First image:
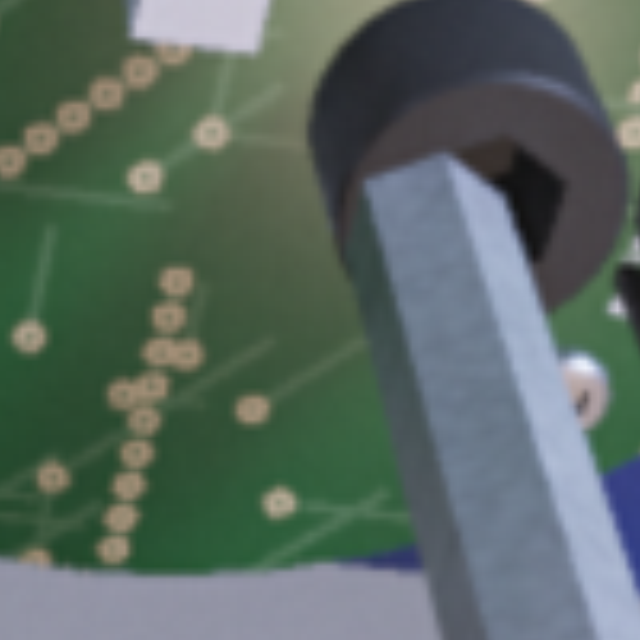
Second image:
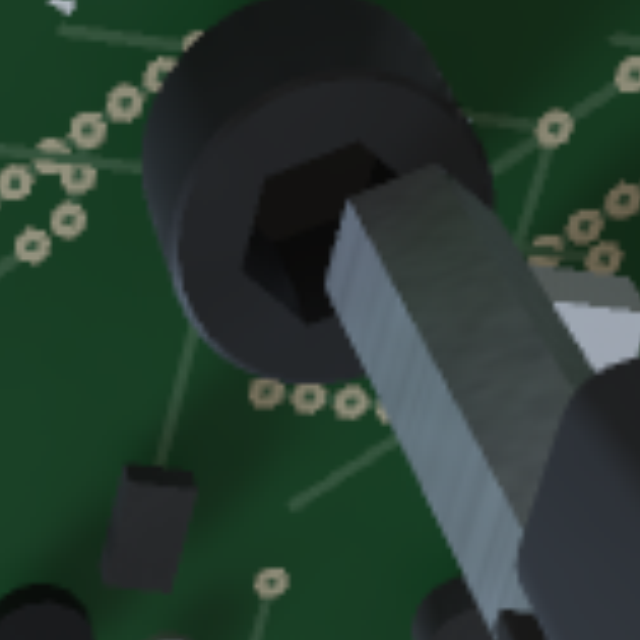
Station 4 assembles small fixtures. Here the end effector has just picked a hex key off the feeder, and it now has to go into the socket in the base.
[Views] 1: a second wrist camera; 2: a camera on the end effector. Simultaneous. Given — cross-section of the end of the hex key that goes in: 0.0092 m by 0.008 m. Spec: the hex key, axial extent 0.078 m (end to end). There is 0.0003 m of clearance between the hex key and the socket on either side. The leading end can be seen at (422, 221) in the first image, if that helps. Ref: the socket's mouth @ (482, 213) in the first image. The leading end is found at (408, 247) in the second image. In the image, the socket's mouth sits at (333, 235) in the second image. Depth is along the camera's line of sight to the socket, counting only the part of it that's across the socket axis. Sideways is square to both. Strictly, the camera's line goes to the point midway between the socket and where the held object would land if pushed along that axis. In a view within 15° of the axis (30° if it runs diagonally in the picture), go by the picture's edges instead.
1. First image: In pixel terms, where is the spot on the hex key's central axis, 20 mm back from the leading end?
(478, 413)

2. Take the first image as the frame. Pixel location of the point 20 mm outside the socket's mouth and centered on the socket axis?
(550, 396)

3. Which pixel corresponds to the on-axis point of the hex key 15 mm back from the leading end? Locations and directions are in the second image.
(475, 368)

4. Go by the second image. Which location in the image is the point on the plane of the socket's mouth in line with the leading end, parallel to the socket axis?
(403, 237)

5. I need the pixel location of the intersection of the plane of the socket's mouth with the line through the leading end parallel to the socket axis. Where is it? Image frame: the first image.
(418, 210)

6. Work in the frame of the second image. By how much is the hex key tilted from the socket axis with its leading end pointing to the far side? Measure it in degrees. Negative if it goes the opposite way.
1

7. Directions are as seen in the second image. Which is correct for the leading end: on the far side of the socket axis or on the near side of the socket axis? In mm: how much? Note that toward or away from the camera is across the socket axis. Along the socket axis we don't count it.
Far side, 2.0 mm

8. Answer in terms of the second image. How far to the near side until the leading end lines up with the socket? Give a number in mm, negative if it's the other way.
2.0

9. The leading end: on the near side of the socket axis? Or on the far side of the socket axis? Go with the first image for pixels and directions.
Near side
